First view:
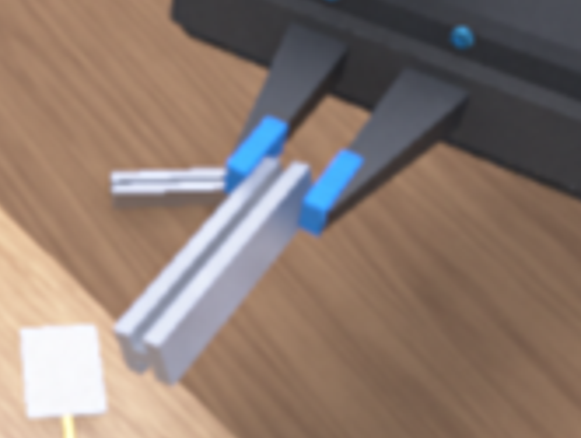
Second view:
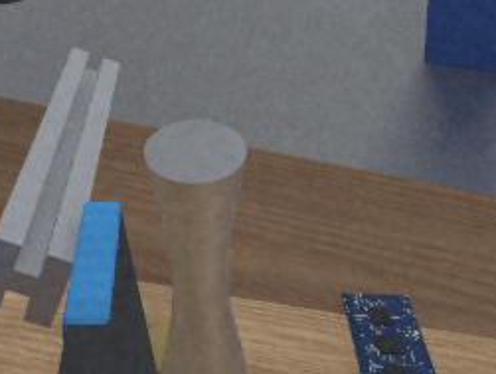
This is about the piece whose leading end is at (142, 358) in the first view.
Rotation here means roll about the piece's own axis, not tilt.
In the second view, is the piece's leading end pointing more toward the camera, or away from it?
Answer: away
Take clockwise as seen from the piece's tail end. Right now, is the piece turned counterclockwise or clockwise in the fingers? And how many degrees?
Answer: clockwise, 20°
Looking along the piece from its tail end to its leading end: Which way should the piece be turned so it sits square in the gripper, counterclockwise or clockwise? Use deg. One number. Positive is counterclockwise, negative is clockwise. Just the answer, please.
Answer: 20
